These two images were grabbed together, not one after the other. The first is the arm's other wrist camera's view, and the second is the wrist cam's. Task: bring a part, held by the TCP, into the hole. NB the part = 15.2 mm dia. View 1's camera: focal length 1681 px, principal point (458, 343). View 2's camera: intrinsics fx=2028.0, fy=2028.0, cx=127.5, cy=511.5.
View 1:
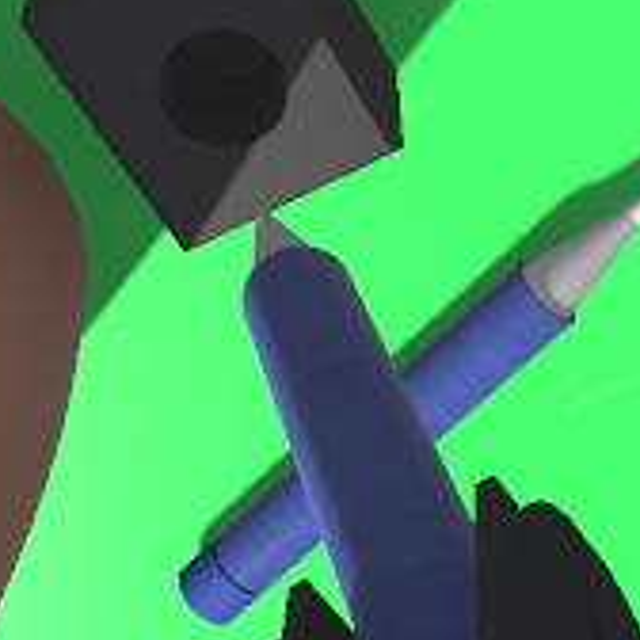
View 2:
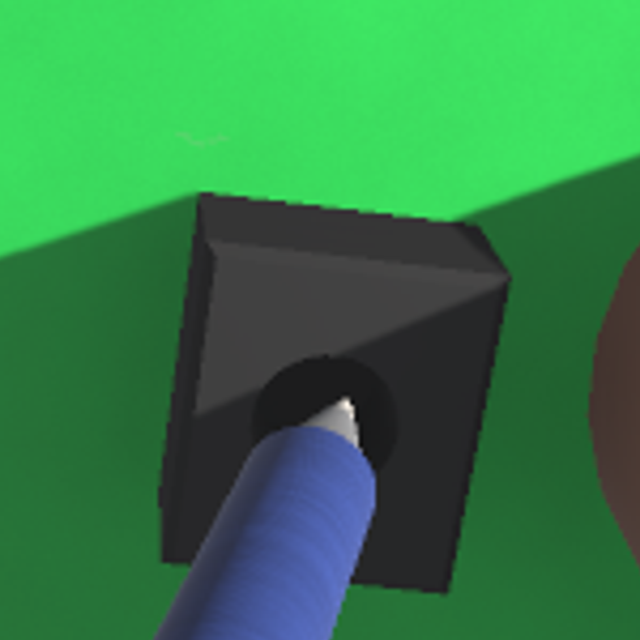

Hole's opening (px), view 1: (223, 89)
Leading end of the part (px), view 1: (262, 213)
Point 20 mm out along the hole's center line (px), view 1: (217, 151)
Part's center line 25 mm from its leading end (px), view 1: (291, 283)
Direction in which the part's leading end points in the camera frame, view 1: [-0.26, -0.45, 0.86]
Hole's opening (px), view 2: (324, 426)
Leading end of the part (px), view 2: (344, 404)
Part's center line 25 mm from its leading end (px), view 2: (314, 475)
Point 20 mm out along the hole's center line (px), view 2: (338, 479)
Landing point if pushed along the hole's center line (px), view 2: (328, 349)
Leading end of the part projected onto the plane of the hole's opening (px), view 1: (265, 140)
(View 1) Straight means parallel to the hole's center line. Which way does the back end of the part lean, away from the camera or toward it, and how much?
Toward the camera, 9 degrees.
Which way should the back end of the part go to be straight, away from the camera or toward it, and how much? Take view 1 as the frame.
Away from the camera, 9 degrees.
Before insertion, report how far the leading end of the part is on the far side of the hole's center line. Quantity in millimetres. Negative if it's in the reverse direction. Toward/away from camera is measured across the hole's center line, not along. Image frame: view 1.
+8.3
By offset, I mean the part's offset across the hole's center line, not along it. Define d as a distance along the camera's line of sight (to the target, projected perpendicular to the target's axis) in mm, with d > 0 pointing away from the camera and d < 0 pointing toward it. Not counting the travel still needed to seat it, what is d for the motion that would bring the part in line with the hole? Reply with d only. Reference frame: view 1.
-8.3
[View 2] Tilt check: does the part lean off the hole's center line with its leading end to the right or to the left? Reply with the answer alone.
Right
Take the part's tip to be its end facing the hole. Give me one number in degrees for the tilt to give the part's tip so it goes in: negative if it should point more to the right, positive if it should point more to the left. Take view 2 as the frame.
+13°
